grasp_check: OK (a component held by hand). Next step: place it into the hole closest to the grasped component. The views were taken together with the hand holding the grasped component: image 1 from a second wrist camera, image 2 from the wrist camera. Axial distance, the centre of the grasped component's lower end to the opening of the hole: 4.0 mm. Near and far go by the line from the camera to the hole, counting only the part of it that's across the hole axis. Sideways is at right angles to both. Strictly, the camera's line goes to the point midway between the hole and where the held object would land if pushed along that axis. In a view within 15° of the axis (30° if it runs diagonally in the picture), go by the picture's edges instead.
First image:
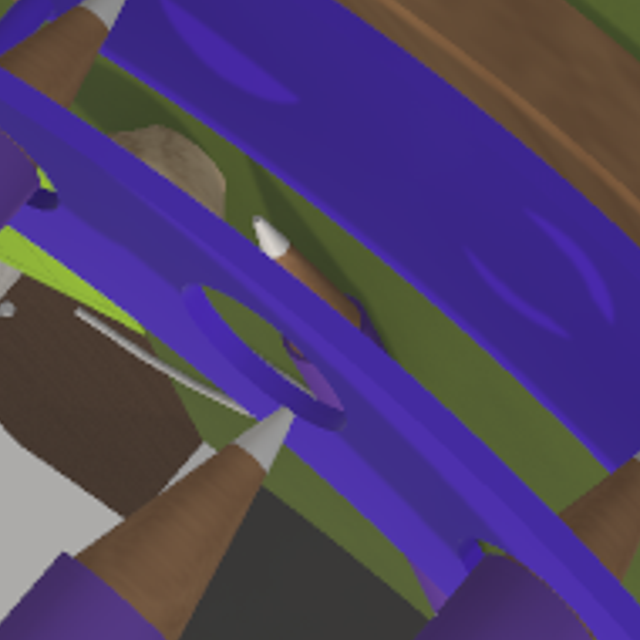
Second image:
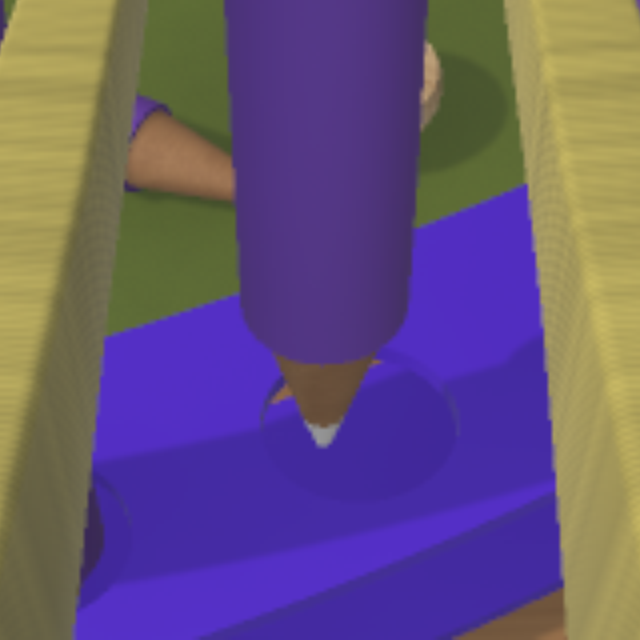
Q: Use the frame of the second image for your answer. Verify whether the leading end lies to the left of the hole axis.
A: yes
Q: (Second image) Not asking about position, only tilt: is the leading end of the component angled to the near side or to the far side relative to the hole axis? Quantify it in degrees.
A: 0°
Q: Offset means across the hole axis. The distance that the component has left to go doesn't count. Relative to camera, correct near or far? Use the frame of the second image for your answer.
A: Far
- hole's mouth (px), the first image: [263, 358]
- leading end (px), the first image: [288, 411]
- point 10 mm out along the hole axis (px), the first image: [212, 417]
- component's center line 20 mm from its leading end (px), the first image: [180, 536]
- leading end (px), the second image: [323, 440]
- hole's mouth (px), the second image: [359, 421]
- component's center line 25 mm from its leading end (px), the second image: [324, 327]
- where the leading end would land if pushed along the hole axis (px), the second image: [323, 456]
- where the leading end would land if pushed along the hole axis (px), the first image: [309, 387]
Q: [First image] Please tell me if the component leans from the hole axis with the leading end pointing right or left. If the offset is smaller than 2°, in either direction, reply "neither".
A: neither
